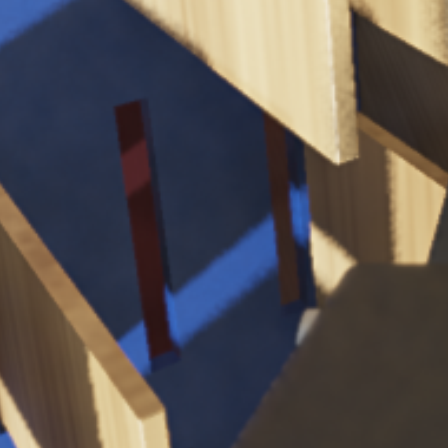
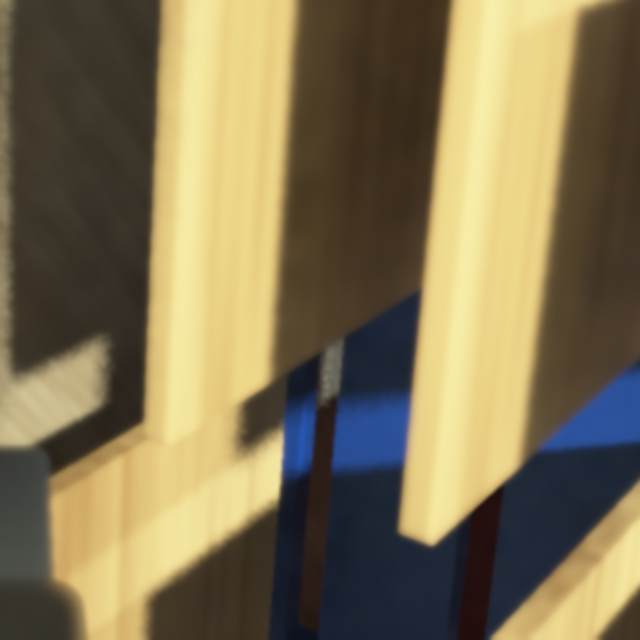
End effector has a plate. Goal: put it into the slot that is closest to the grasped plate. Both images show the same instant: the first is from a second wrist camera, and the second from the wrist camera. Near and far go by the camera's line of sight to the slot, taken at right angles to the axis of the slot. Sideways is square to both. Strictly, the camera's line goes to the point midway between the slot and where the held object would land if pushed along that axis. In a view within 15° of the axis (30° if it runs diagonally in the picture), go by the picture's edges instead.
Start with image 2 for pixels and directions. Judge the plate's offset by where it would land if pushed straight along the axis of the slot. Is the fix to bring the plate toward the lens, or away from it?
Toward the lens, 1.0 mm.
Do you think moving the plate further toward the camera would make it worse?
No
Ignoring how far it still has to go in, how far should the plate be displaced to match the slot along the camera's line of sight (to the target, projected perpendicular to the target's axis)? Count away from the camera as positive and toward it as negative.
-1.0 mm
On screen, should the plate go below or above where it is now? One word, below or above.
below
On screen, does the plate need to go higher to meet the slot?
No
